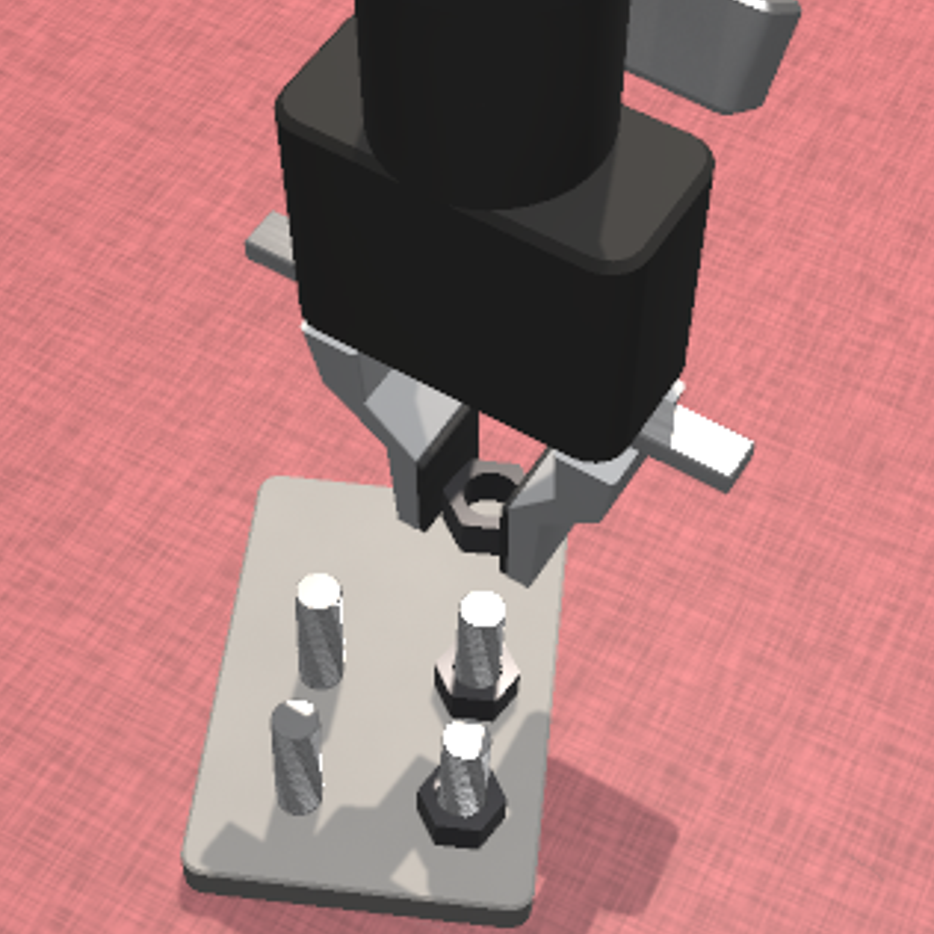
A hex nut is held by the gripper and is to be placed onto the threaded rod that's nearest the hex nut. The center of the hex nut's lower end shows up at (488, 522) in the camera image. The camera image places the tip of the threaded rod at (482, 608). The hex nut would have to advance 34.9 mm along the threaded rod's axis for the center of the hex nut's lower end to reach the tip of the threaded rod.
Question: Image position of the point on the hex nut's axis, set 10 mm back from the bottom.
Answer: (491, 494)
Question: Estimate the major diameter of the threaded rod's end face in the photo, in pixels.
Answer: 47 px
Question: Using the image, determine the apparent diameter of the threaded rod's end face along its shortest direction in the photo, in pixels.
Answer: 38 px
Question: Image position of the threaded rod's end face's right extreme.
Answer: (506, 610)
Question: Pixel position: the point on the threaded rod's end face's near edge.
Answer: (481, 627)
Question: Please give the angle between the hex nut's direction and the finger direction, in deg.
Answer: 5°
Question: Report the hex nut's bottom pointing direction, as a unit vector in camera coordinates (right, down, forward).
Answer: [-0.03, 0.55, 0.83]
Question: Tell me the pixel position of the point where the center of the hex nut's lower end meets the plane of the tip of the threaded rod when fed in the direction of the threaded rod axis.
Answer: (481, 610)
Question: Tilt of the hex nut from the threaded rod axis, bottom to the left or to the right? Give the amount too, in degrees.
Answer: 0°
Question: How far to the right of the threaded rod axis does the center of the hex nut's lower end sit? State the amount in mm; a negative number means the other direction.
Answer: 0
